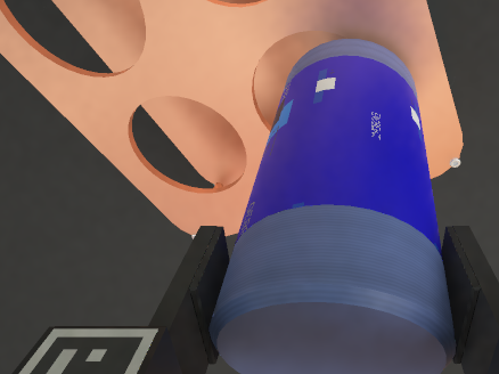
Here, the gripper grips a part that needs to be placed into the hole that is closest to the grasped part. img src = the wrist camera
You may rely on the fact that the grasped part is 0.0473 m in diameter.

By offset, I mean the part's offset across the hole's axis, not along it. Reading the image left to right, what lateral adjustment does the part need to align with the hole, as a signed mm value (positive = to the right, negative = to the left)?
-11.4 mm

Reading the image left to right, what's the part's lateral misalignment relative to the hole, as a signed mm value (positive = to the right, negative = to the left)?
+11.4 mm

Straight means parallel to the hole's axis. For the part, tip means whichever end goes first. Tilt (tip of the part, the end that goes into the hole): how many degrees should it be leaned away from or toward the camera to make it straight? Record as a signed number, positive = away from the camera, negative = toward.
2°

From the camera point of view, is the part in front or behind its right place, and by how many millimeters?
In front, 1.9 mm

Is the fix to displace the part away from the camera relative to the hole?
Yes
